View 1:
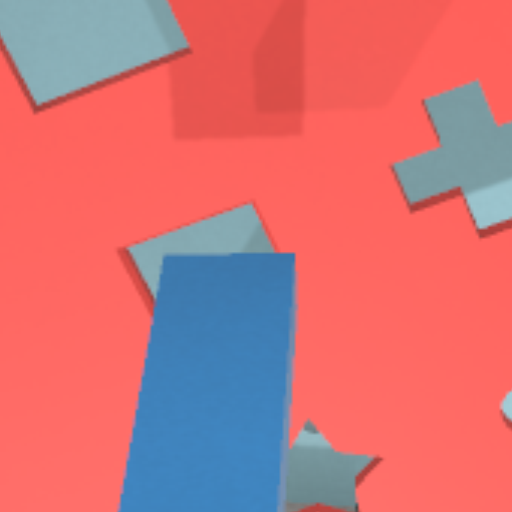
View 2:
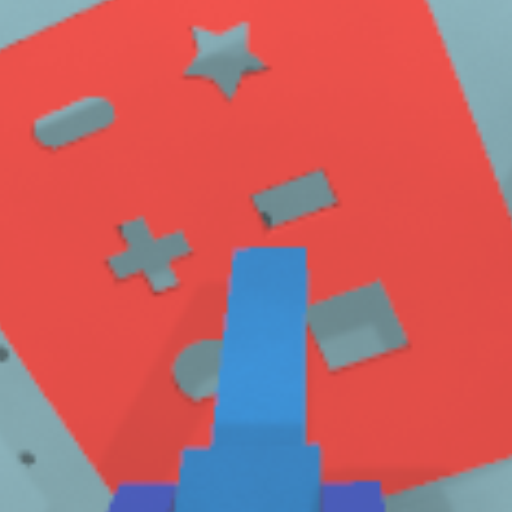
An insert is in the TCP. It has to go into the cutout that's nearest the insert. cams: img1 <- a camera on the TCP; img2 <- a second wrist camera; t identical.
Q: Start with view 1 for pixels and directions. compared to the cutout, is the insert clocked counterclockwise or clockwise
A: clockwise
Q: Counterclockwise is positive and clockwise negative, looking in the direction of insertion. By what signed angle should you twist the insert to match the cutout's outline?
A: +21°
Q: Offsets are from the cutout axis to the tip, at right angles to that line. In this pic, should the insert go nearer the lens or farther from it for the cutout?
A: Farther
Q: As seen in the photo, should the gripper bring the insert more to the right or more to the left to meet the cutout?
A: It should bring it more to the left.
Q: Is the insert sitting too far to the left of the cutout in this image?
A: No
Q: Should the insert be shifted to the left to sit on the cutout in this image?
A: Yes
